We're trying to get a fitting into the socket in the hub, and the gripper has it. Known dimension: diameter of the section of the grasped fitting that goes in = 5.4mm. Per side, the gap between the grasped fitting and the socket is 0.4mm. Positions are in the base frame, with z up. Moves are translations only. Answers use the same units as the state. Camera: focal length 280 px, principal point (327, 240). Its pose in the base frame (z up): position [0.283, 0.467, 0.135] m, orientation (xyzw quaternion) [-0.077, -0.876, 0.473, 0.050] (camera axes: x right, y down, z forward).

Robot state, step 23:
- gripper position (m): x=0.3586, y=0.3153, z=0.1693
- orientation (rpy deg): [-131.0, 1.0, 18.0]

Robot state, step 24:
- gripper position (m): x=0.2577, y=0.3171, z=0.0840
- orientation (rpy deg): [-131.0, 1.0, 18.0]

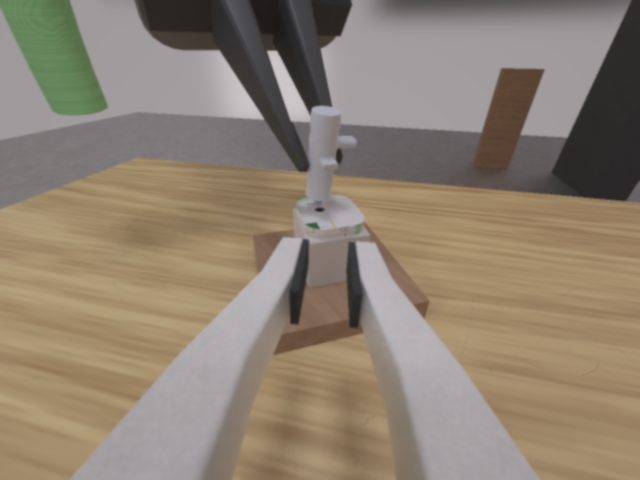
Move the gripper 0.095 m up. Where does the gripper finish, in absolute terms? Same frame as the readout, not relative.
x=0.2577, y=0.3171, z=0.1790
